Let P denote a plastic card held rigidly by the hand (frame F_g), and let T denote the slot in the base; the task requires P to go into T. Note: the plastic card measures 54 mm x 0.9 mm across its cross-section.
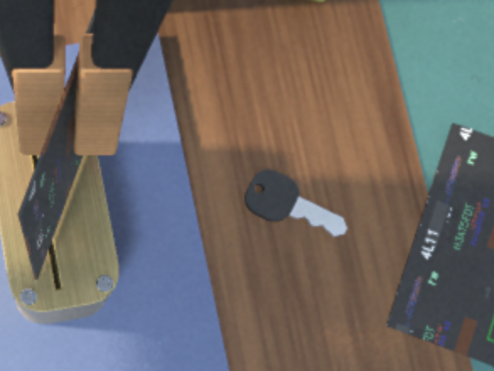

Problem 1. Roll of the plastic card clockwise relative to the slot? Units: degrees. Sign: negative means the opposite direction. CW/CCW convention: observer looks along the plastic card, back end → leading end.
30

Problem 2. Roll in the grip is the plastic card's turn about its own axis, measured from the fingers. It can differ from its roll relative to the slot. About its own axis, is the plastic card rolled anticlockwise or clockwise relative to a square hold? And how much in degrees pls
20 deg clockwise

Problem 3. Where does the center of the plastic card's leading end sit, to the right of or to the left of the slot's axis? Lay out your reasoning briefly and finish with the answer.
Leading end at (65, 201), slot at (43, 205)
Gap along the axis ≈ 1.1 mm
Pushed straight in, it lands at (65, 201)
Its miss has a component of 21.6 px to the right
Scale that way ≈ 3.13 px/mm
Offset = 21.6 / 3.13 = 6.9 mm
So: Right

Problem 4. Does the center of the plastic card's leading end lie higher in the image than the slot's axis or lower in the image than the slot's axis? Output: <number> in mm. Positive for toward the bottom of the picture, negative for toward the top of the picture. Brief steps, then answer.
Leading end at (65, 201), slot at (43, 205)
Gap along the axis ≈ 1.1 mm
Pushed straight in, it lands at (65, 201)
Its miss has a component of 3.0 px toward the top of the picture
Scale that way ≈ 3.05 px/mm
Offset = 3.0 / 3.05 = 1.0 mm
So: -1.0

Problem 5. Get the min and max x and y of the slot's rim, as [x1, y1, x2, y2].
[26, 125, 61, 287]

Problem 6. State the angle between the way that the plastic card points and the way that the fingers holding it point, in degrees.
6

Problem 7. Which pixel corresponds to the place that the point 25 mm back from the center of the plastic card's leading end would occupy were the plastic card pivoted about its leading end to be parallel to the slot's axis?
(66, 178)

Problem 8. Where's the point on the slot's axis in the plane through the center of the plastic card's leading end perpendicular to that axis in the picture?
(43, 204)
